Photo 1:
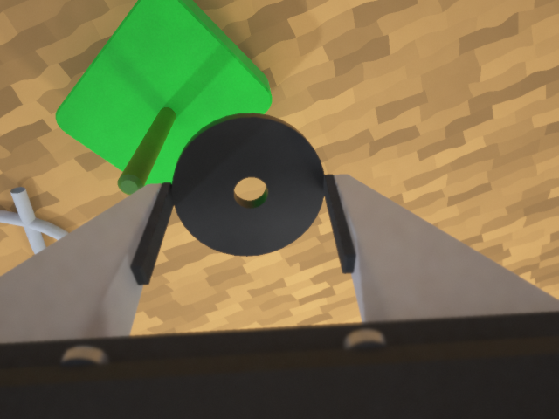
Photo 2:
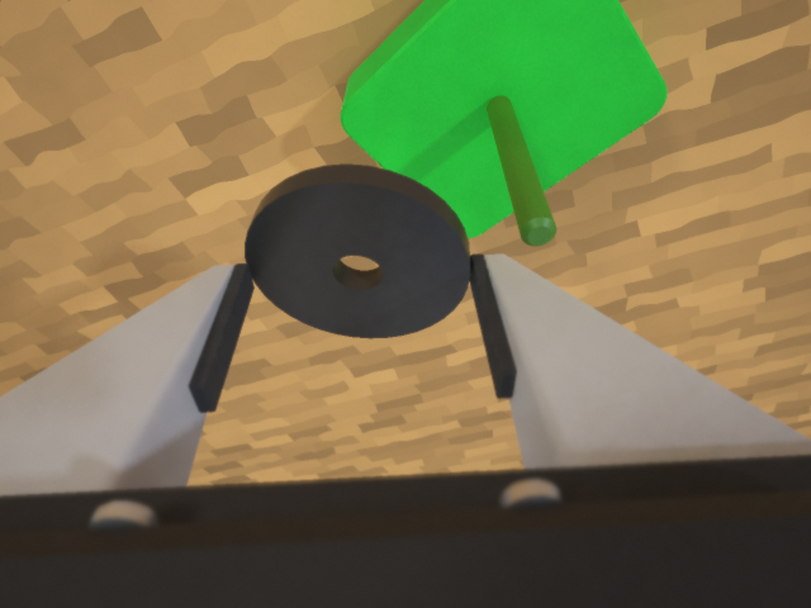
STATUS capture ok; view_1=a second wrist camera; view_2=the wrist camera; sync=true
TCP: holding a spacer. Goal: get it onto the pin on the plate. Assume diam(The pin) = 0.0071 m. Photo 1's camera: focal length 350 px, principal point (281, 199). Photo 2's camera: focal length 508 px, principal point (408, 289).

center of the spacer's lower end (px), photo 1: (249, 185)
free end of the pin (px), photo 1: (129, 187)
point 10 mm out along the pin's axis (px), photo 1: (118, 206)
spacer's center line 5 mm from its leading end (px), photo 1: (251, 193)
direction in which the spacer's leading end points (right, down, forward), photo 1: [-0.15, -0.44, 0.89]
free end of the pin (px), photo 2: (539, 235)
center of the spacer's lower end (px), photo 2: (361, 253)
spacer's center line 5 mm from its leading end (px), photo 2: (357, 273)
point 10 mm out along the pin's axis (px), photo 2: (550, 269)
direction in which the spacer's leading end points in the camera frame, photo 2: [0.06, -0.76, 0.65]
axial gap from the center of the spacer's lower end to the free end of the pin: 4.7 mm
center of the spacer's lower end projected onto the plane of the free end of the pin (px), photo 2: (362, 238)
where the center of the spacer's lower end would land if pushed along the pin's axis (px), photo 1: (249, 177)
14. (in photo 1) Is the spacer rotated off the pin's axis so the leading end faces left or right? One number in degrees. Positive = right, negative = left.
-1
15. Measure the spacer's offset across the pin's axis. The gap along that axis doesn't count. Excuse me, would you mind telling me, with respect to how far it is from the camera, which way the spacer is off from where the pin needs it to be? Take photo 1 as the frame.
Too near the camera
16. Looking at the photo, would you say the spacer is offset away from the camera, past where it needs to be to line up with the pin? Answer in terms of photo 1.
No
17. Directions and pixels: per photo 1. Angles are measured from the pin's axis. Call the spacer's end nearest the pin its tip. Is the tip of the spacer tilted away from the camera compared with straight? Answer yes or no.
yes
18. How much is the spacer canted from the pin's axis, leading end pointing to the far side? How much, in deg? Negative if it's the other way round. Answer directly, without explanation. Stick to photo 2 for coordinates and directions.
-6
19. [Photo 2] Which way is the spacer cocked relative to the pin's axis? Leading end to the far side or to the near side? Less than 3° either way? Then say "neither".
near side
